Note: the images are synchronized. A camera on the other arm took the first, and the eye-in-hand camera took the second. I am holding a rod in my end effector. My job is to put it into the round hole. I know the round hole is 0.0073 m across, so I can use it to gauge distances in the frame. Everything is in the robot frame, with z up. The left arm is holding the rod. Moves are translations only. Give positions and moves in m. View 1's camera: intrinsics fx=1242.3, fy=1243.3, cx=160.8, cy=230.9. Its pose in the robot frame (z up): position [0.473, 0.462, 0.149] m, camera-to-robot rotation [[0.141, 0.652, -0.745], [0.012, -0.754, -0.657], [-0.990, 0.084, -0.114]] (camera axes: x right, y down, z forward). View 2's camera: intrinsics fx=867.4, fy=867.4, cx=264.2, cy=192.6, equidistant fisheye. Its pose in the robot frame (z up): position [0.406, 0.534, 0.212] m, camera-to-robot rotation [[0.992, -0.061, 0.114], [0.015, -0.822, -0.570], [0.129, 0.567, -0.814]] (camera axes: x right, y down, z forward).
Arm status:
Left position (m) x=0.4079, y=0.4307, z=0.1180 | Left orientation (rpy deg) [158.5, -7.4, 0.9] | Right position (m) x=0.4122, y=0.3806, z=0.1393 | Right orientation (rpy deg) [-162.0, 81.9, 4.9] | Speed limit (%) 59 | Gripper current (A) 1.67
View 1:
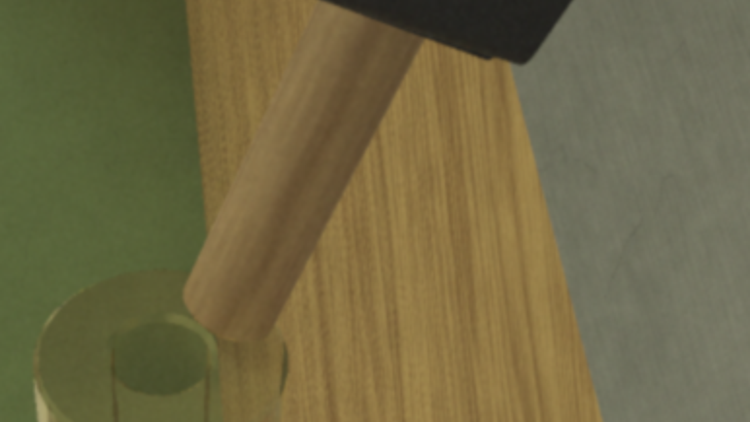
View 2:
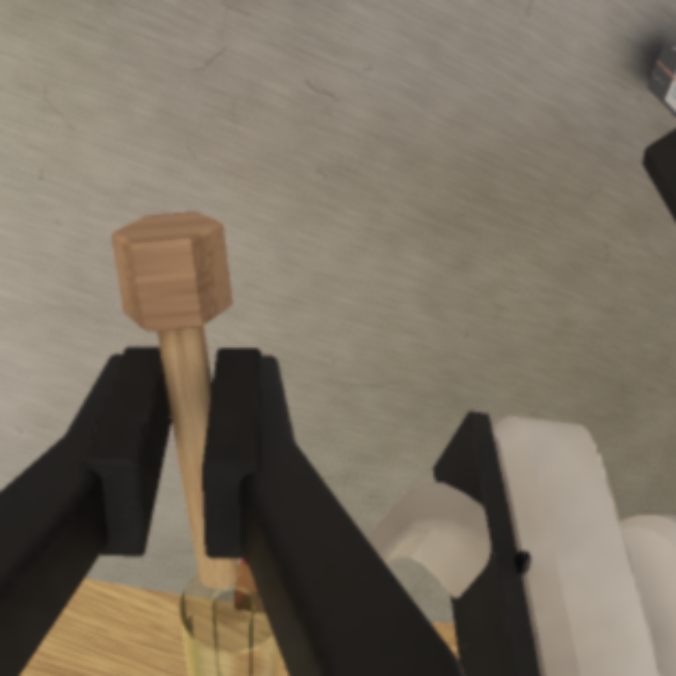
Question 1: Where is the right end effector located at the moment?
x=0.4122, y=0.3806, z=0.1393

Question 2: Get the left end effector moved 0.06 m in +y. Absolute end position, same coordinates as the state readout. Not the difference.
x=0.4079, y=0.4907, z=0.1180

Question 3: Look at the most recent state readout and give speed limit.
59%

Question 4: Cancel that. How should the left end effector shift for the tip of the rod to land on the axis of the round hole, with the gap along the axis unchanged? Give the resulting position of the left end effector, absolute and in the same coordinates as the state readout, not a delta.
x=0.4095, y=0.4306, z=0.1230
